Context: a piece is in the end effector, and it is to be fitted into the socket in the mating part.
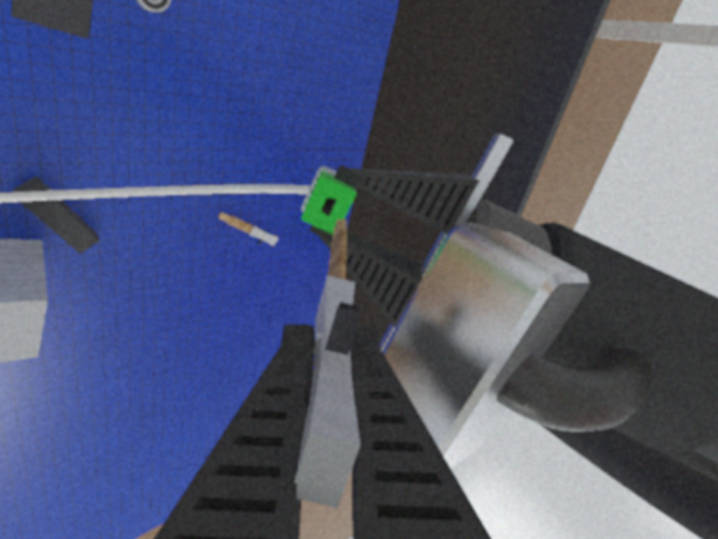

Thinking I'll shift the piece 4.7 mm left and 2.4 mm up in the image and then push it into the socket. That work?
No. Swing the piece's back end 4 degrees up in the image, pivoting on its tip. Twist it 11 degrees clockwise, as seen from its back end. Then make that move, and push it straight in.
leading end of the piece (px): (339, 227)
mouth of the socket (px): (328, 206)
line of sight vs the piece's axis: 21 degrees
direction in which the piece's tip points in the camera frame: [0.06, -0.30, 0.95]
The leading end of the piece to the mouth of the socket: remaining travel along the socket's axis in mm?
Unclear from nearly end-on: probably 15 to 32 mm. A side view would help.
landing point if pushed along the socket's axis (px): (339, 211)
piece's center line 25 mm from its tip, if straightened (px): (340, 250)
